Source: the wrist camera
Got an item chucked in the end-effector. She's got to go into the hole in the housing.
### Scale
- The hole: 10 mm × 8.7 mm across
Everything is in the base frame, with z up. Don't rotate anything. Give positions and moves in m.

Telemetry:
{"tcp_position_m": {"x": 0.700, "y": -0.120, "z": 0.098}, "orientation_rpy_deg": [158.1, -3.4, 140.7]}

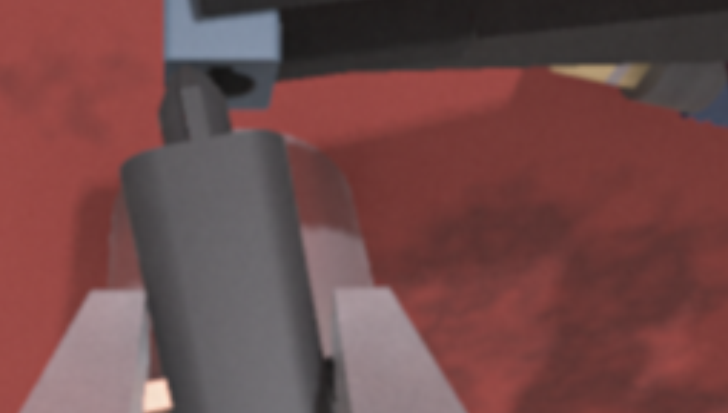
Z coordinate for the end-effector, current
0.098 m
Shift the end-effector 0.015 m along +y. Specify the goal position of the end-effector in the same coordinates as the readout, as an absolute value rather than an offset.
{"x": 0.700, "y": -0.105, "z": 0.098}
